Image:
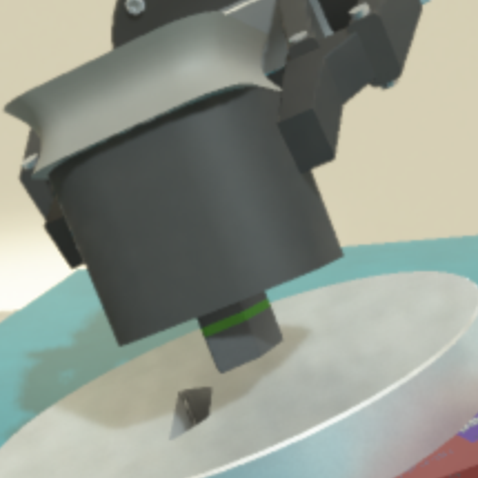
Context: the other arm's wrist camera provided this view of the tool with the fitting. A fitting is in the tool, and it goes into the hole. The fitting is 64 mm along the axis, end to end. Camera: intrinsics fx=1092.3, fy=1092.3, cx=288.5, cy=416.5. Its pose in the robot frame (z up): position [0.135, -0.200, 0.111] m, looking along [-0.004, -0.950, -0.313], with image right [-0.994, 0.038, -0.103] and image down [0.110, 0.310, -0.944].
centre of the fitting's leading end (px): (256, 354)
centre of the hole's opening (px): (192, 407)
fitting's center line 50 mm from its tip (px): (170, 136)
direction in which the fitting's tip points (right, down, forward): [0.37, 0.92, 0.14]
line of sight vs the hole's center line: 75°
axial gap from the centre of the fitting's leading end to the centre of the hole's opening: 9 mm
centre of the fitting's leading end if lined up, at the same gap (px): (178, 374)
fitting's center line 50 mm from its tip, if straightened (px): (169, 134)
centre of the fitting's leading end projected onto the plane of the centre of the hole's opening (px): (270, 389)

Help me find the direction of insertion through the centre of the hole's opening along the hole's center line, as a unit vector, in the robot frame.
[-0.25, 0.00, -0.97]

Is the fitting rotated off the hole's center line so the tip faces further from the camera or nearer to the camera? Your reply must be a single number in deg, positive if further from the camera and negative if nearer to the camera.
-10

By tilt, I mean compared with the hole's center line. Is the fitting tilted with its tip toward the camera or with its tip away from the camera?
It's tilted 10° with its tip toward the camera.

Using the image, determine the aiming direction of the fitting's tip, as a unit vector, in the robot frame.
[-0.26, 0.17, -0.95]

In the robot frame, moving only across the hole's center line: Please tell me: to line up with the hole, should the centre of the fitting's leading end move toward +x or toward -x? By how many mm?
+x, 18 mm

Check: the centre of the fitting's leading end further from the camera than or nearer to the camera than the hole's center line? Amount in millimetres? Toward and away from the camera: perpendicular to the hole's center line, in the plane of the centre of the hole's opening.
nearer, 10 mm

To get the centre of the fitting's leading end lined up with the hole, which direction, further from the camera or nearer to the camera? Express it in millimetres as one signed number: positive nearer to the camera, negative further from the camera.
-10

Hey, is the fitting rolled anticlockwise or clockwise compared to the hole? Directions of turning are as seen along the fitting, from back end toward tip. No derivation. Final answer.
clockwise
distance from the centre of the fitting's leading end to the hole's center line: 21 mm
